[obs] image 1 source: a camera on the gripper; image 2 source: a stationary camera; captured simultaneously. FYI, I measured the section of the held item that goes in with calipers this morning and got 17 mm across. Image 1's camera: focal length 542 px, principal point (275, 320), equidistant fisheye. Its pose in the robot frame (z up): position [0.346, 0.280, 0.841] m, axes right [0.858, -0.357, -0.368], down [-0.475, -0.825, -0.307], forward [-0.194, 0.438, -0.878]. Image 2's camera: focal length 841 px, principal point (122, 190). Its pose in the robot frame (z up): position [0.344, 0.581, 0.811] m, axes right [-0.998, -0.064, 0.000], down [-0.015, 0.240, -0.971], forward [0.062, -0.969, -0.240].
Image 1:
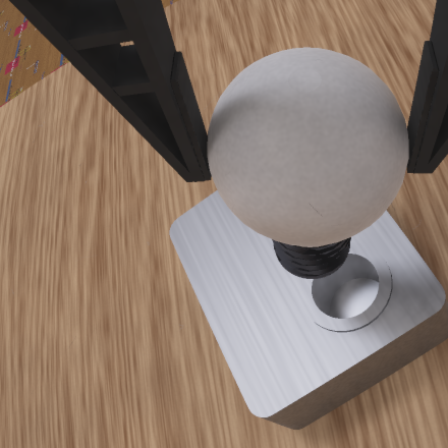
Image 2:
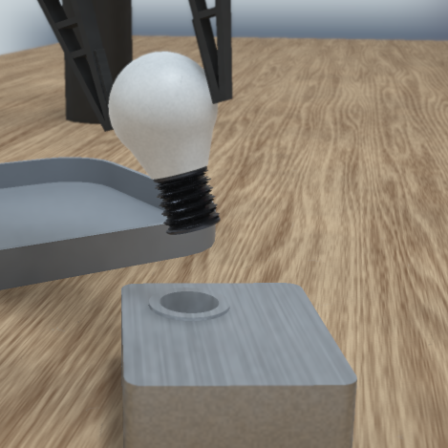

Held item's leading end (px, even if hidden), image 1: (312, 245)
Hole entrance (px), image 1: (344, 285)
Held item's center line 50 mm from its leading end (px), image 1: (305, 90)
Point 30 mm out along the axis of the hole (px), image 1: (307, 232)
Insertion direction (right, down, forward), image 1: [0.37, 0.31, 0.88]
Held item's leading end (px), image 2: (193, 227)
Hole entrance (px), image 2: (189, 301)
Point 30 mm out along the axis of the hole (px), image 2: (191, 205)
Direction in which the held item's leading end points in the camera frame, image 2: [0.25, 0.96, 0.08]
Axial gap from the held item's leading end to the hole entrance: 23.6 mm
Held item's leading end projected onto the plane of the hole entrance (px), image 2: (192, 302)
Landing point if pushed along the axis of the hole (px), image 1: (340, 284)
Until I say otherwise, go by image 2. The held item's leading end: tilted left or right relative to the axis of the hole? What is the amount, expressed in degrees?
Right, 15 degrees
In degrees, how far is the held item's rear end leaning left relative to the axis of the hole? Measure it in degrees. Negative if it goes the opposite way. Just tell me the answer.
15
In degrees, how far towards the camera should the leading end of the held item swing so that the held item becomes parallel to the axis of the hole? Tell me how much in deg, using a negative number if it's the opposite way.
-8
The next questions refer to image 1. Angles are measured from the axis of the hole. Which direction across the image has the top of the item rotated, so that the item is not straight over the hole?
Right
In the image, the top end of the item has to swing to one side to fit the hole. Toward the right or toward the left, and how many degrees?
Toward the left, 17°
